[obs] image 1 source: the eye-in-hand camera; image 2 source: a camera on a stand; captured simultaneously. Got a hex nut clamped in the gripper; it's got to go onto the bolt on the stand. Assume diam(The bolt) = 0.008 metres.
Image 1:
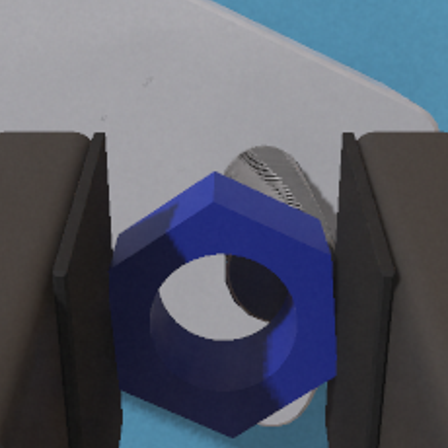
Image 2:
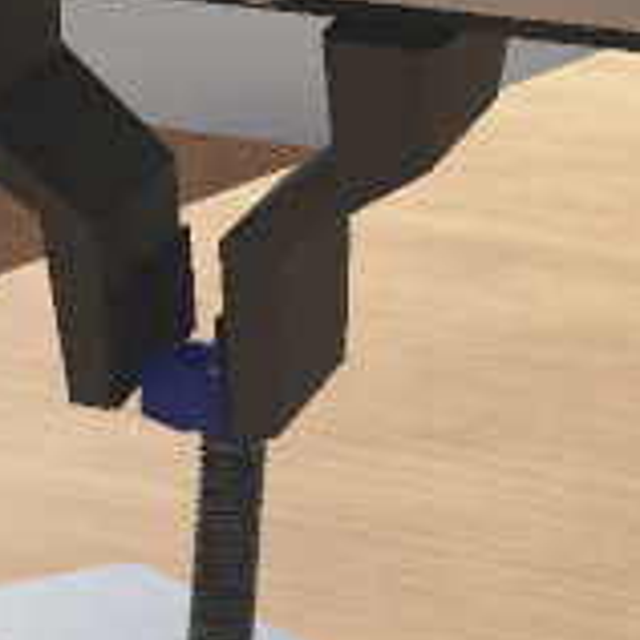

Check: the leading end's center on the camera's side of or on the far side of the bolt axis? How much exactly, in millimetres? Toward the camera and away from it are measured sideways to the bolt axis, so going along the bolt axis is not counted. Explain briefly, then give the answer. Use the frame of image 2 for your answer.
Image 2: leading end at (203, 414), bolt at (234, 435)
Image 1: leading end at (223, 279), bolt at (283, 270)
Let g be the gap along the axis, d the offset away from image 2's camera, and s the offset to the right in image 2
s ≈ -3.6 mm
In image 2 it looks 2.2 mm out along the axis: 0.96 g + 0.28 d = 2.2
In image 1 it looks -0.3 mm out along the axis: 0.31 g - 0.93 d - 0.19 s = -0.3
Solving: g = 1.8 mm, d = 1.7 mm
Answer: far side, 1.7 mm

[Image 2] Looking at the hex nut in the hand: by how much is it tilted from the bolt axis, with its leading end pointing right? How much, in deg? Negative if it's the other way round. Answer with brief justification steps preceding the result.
Leading end at (203, 414)
10 mm back along its center line: (206, 330)
If it were straight, that would be at (209, 329)
The difference has a component of 2.9 px left
At about 8.68 px/mm, that's 2.9 / 8.68 = 0.3 mm
Its tail end leans asin(0.3 / 10) = 2° that way, so its leading end points right
Answer: +2
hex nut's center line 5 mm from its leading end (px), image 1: (223, 311)
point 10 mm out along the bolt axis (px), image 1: (295, 325)
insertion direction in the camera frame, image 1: [-0.01, -0.17, 0.98]
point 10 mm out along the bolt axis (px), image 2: (239, 350)
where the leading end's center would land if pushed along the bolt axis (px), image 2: (202, 429)
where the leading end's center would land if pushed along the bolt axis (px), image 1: (223, 271)
